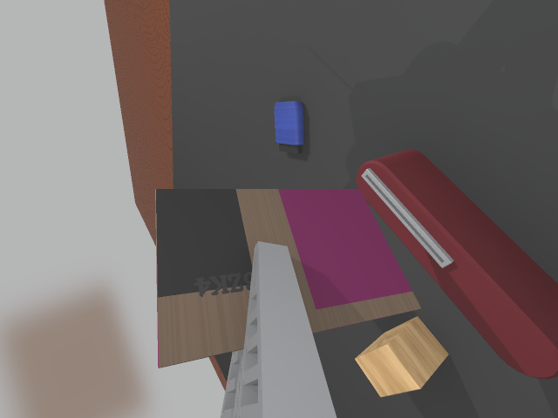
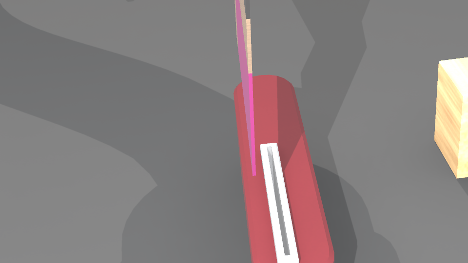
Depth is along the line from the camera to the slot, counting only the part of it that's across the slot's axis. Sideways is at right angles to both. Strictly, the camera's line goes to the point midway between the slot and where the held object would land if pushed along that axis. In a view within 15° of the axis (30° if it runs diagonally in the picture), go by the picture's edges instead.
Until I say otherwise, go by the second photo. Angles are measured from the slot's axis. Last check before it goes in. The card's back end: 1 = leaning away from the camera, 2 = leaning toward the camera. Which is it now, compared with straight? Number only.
2
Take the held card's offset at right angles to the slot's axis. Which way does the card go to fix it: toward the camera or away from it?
Toward the camera, 7.6 mm.
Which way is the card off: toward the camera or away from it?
Away from the camera, 7.6 mm.
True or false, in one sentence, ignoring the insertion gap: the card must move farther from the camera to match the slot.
False, it must not move farther from the camera.
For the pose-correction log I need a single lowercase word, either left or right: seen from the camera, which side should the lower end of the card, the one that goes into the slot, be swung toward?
right
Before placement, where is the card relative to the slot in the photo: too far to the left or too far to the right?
It's too far to the left.
